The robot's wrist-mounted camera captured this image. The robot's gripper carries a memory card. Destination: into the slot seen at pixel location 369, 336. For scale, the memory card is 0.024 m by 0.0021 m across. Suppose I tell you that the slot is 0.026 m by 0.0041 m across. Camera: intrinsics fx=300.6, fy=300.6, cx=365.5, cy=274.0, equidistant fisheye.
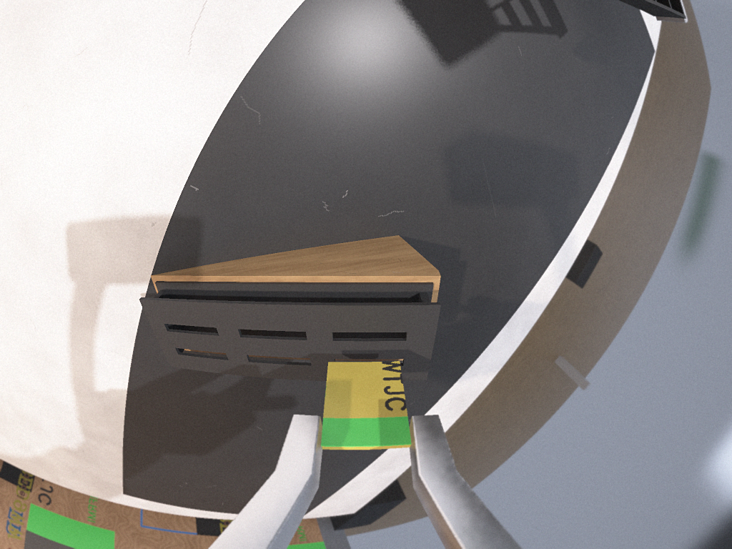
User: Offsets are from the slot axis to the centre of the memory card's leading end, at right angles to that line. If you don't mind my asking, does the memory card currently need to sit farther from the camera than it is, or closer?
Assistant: closer
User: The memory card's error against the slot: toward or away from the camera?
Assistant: Away
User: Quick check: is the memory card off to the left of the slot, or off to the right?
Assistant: It's off to the left.
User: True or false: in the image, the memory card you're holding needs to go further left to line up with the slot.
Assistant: False
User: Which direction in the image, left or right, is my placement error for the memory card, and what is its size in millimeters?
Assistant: Left, 2.0 mm
